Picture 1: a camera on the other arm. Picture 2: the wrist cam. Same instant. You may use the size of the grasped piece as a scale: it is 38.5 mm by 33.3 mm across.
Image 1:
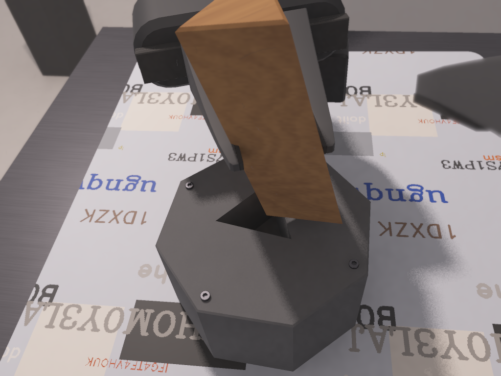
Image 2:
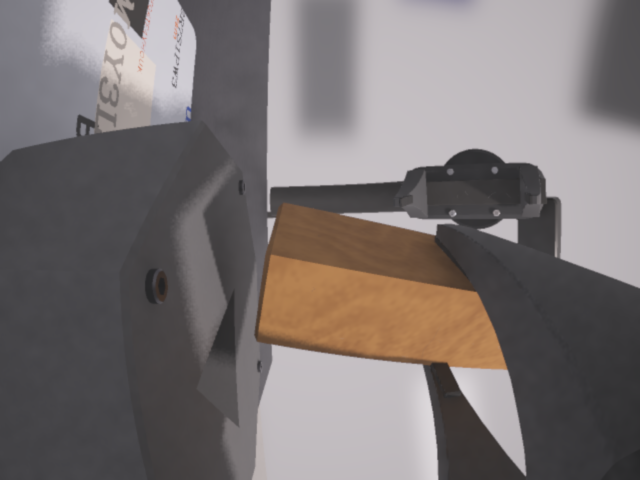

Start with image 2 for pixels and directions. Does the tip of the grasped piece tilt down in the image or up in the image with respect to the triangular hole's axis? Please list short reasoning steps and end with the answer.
Tip at (265, 266)
50 mm back along its center line: (456, 299)
If it were straight, that would be at (467, 260)
The difference has a component of 36.8 px down in the image
At about 3.85 px/mm, that's 36.8 / 3.85 = 9.6 mm
Its tail end leans asin(9.6 / 50) = 11° that way, so its tip points up in the image
Answer: up
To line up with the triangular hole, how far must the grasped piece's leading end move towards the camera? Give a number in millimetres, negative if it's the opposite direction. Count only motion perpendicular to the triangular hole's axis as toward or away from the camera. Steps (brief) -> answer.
Image 2: tip at (265, 266), triangular hole at (225, 367)
Image 1: tip at (309, 201), triangular hole at (259, 211)
Let g be the gap along the axis, d the offset away from image 2's camera, and s the offset downward in image 2
s ≈ -24.7 mm
In image 2 it looks 8.7 mm out along the axis: 0.97 g + 0.24 d + 0.03 s = 8.7
In image 1 it looks 2.8 mm out along the axis: 0.6 g - 0.73 d + 0.33 s = 2.8
Solving: g = 11.2 mm, d = -5.8 mm
Answer: -5.8
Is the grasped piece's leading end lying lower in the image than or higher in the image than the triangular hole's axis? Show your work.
Tip at (265, 266), triangular hole at (225, 367)
Gap along the axis ≈ 11.3 mm
Pushed straight in, it lands at (219, 266)
Its miss has a component of 101.3 px up in the image
Scale that way ≈ 4.09 px/mm
Offset = 101.3 / 4.09 = 24.8 mm
Answer: higher
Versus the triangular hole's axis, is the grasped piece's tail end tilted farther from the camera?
yes
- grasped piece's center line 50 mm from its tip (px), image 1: (285, 134)
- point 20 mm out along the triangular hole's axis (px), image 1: (257, 187)
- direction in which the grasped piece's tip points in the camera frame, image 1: [0.29, 0.58, 0.76]
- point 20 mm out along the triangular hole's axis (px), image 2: (305, 368)
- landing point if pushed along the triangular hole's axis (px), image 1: (308, 215)
